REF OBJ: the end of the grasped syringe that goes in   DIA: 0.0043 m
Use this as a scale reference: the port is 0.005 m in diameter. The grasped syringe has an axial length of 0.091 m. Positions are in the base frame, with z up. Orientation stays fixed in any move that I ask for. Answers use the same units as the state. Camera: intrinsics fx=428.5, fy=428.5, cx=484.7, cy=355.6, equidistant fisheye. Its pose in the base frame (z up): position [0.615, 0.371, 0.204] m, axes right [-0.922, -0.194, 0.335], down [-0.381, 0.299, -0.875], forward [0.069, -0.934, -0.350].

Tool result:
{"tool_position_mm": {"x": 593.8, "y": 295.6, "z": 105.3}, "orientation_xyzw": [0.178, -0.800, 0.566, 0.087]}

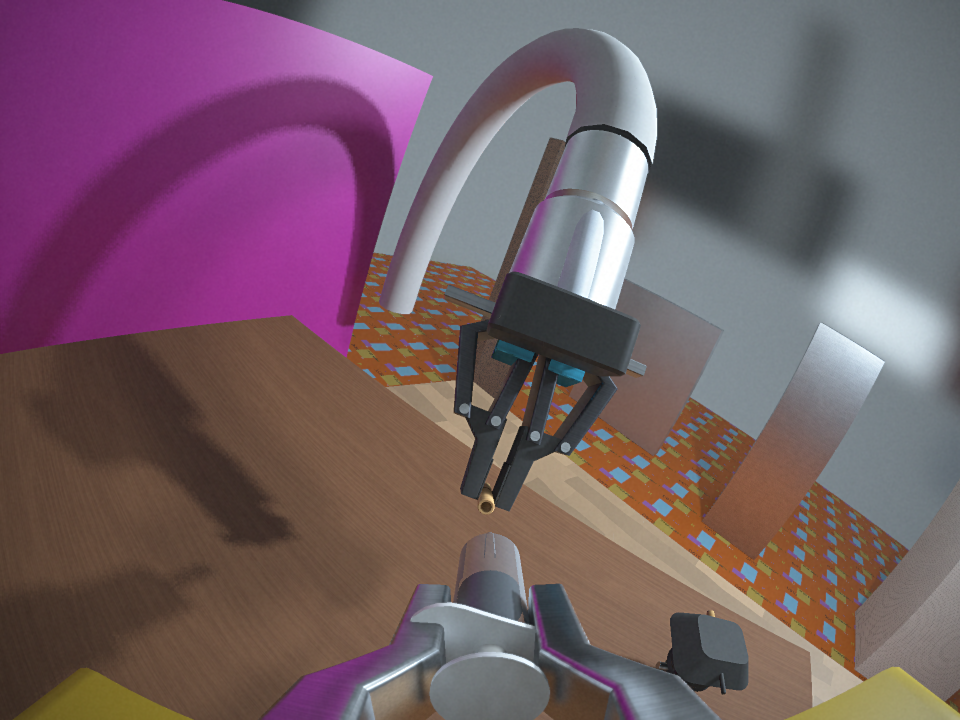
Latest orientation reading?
[0.178, -0.800, 0.566, 0.087]
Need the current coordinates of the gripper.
{"x": 593.8, "y": 295.6, "z": 105.3}
